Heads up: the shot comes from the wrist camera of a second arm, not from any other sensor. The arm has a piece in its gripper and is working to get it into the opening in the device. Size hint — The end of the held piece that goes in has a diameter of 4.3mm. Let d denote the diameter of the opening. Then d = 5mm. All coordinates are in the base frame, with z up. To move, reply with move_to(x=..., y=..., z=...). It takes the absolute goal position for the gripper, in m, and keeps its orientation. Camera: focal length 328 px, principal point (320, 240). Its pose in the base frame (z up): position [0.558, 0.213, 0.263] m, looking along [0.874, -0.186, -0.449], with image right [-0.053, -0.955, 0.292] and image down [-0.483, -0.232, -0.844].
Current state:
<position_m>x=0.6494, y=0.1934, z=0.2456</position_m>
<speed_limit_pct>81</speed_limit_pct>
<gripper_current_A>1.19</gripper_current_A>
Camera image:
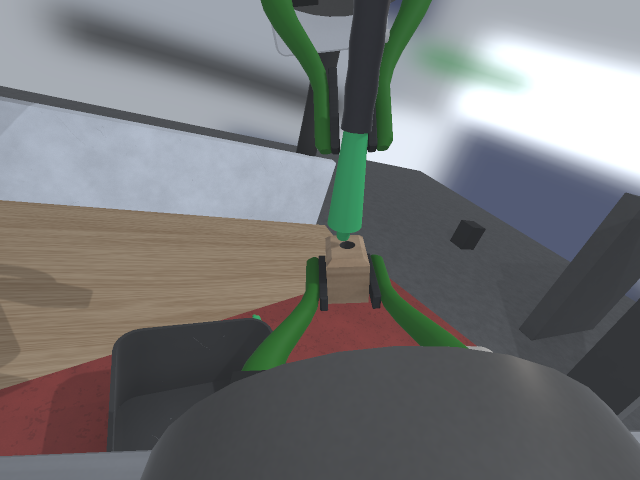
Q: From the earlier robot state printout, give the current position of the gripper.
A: x=0.6494, y=0.1934, z=0.2456
